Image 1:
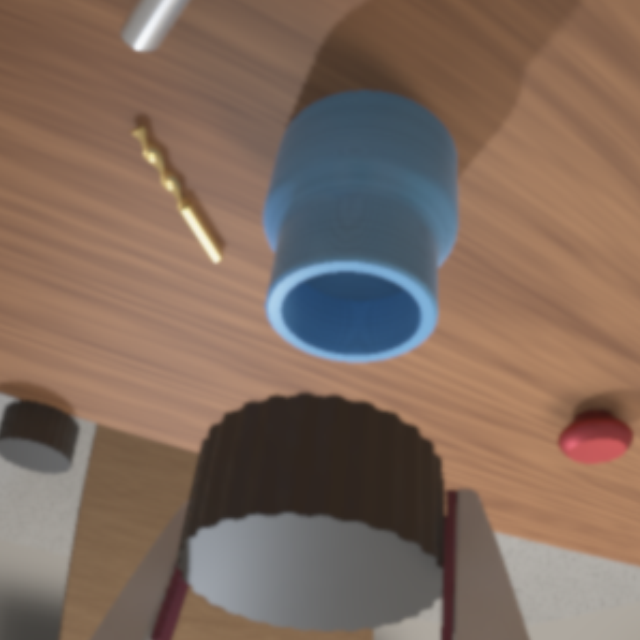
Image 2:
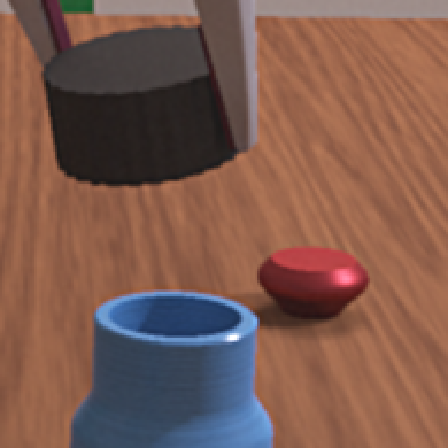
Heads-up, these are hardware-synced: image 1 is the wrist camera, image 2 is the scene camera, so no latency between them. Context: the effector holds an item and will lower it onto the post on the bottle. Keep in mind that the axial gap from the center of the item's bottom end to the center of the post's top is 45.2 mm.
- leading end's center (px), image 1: (320, 474)
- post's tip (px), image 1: (351, 316)
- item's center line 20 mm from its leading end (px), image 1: (312, 568)
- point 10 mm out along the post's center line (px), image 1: (347, 351)
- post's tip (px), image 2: (175, 315)
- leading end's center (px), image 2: (153, 148)
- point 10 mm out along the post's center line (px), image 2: (176, 278)
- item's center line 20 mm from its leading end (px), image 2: (141, 70)
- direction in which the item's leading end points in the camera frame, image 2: [0.14, 0.88, 0.46]
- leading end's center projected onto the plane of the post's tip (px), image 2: (147, 326)
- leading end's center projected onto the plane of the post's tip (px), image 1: (338, 288)

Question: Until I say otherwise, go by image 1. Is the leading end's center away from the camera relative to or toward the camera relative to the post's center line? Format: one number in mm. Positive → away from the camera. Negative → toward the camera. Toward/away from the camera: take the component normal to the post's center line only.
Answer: -10.5

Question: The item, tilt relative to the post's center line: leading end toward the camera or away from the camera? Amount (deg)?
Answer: away, 12°

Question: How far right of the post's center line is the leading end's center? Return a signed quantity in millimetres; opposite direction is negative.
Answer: -3.7
